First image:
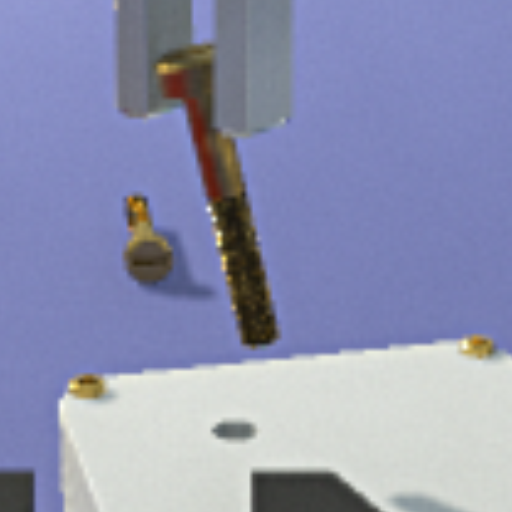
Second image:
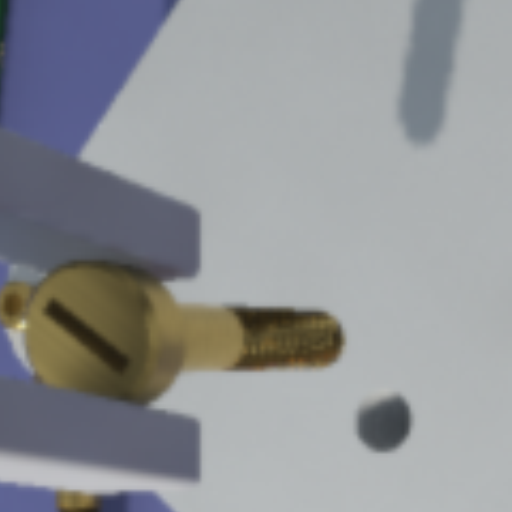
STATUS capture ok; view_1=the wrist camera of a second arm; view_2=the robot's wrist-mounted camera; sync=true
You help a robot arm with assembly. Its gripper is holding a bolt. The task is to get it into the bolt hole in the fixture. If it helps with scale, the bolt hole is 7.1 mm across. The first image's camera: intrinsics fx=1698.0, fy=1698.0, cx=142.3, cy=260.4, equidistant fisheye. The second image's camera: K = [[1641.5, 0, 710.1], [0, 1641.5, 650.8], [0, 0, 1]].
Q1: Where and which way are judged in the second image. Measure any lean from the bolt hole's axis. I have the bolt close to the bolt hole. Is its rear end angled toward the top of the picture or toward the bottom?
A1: Bottom
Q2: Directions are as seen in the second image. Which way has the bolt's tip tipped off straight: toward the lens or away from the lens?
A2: Away from the lens, by 11°.
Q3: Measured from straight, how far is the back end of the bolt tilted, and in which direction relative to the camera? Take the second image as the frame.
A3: 11°, toward the camera
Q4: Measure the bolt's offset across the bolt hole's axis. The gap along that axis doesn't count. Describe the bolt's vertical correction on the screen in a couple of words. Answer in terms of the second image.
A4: Move it down
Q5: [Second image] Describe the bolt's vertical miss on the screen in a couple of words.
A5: Too far up
